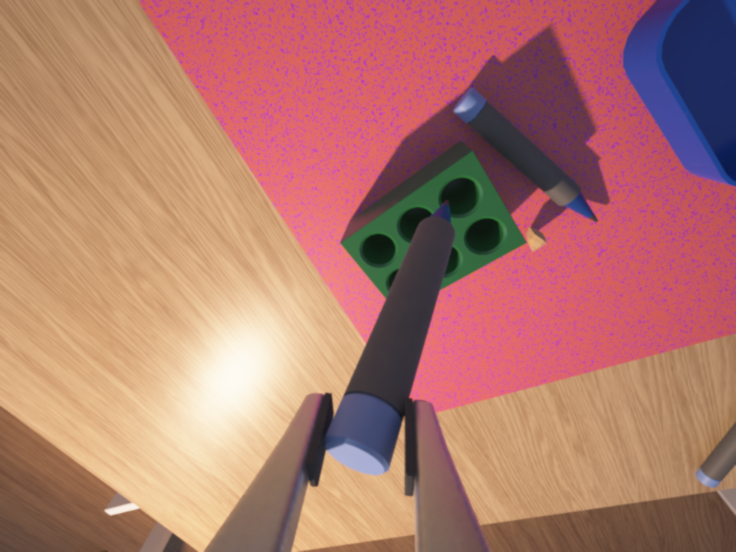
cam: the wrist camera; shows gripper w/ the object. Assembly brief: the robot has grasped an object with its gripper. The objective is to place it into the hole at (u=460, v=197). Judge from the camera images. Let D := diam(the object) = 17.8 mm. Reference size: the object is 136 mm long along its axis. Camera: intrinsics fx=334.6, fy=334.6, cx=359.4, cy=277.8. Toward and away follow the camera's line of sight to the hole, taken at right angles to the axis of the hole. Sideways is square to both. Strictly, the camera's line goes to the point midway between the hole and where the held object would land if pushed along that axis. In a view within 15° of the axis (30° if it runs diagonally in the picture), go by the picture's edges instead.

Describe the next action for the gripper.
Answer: Tilt the object's back end 19 degrees to the right and 4 degrees toward the viewer, pivoting on its leading end. Move the object 7.6 mm to the right and 13.1 mm away from the viewer. Then guide it straight in.
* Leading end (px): (447, 201)
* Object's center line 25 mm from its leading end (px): (438, 226)
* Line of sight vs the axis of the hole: 18 degrees
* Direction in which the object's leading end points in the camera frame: [0.35, -0.63, 0.69]
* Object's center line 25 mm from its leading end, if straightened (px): (453, 216)
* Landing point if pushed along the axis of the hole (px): (440, 185)
